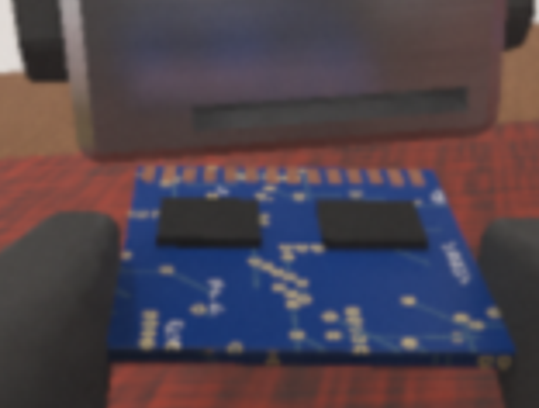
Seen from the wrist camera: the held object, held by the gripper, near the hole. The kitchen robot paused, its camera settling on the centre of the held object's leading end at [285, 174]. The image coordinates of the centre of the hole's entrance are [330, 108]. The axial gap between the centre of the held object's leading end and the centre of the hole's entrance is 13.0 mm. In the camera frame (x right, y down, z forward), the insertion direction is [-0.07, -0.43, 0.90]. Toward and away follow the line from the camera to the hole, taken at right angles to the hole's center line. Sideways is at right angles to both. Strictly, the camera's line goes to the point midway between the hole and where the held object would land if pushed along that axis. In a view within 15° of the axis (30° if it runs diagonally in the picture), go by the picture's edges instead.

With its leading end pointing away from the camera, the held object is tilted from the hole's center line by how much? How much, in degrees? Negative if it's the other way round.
1

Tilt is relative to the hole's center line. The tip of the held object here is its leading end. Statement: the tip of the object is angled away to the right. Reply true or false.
true

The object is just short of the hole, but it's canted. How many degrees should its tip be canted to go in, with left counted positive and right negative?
+4°

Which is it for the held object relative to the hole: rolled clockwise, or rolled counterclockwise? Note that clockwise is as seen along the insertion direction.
Clockwise

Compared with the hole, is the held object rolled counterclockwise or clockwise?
Clockwise

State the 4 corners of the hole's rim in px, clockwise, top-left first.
[191, 106], [469, 86], [467, 111], [192, 131]

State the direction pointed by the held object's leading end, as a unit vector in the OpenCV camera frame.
[0.00, -0.43, 0.90]

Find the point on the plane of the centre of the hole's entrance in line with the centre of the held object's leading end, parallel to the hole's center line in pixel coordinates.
[271, 129]

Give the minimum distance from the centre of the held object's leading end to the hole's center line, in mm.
6.9 mm
